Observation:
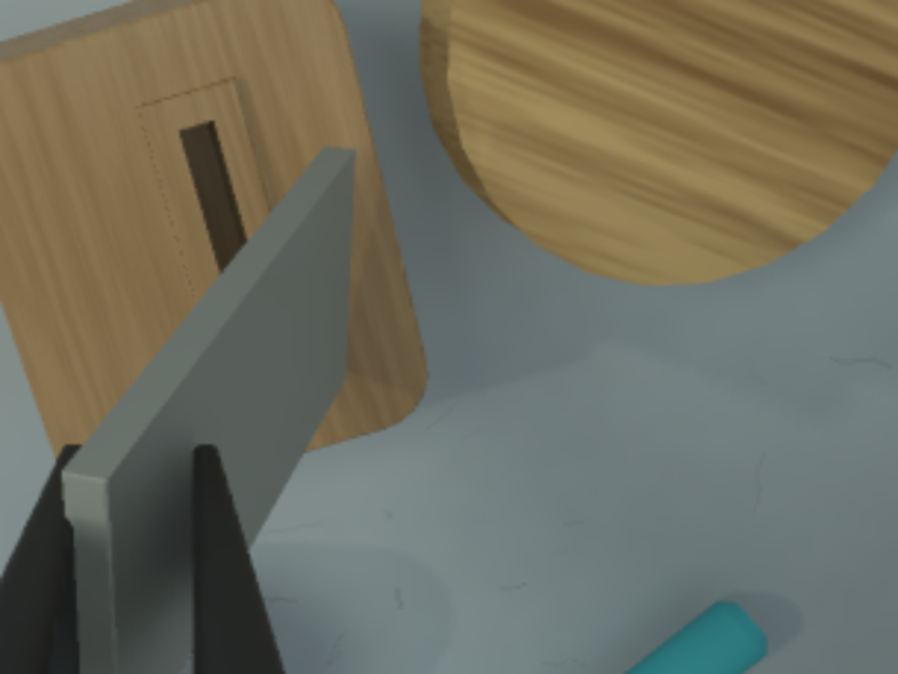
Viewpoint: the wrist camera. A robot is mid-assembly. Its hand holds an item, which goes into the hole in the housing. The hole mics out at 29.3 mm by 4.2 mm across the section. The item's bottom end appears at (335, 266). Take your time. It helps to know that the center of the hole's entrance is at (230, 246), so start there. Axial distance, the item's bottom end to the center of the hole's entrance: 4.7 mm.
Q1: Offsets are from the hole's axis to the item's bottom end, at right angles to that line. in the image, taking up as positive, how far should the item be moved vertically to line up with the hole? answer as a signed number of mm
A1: +1 mm
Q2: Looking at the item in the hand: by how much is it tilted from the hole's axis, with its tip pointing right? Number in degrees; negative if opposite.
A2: +24
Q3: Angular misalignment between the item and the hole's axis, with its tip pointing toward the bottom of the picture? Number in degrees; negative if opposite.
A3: -11
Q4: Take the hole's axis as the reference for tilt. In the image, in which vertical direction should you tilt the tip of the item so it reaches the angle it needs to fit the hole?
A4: Down
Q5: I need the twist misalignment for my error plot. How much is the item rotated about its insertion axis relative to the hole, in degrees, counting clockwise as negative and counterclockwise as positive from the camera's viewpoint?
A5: -17°
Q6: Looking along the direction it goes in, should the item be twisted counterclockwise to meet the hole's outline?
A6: Yes.
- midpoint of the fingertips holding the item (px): (141, 513)
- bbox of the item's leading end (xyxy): [317, 145, 356, 378]
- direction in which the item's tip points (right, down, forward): [0.35, -0.50, 0.79]
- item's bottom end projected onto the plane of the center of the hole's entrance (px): (329, 257)
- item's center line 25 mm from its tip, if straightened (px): (375, 327)
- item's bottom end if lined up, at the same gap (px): (234, 256)
